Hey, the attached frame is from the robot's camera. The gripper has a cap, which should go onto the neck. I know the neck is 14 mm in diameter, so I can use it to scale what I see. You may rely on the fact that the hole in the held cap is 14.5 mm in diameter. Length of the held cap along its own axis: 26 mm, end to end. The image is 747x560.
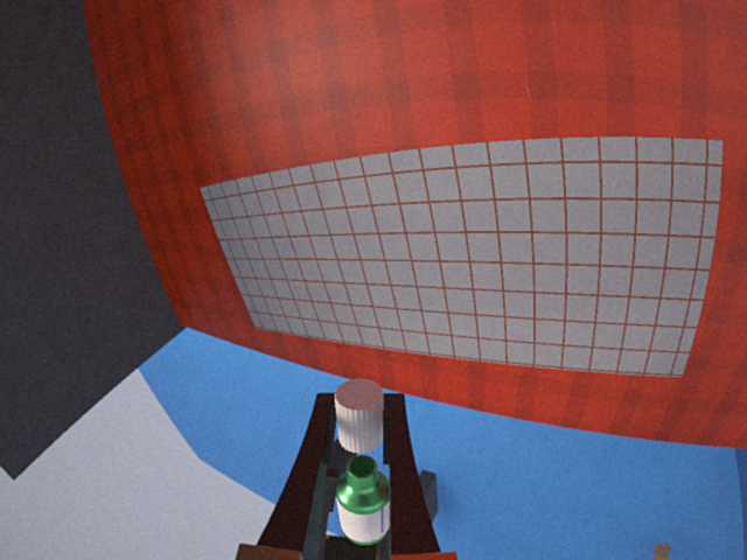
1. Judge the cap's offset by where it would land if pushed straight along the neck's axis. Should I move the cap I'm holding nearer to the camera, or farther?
I should move it nearer.

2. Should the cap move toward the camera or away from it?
toward
